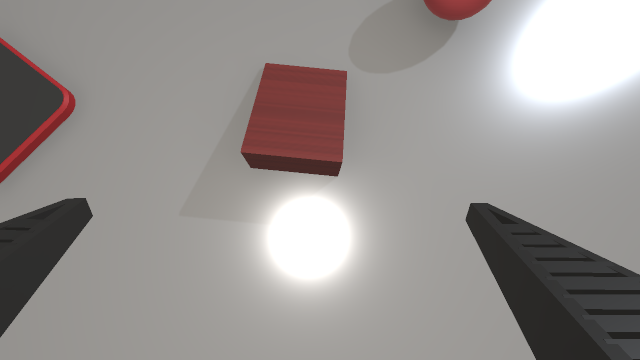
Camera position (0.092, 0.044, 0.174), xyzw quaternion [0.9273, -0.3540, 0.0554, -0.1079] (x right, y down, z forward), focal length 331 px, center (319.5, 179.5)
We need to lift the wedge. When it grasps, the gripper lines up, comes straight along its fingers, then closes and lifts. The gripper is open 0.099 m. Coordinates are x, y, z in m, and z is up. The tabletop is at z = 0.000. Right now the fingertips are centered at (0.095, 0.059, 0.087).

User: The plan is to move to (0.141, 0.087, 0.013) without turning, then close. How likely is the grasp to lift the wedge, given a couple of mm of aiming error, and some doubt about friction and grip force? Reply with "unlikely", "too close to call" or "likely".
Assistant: likely
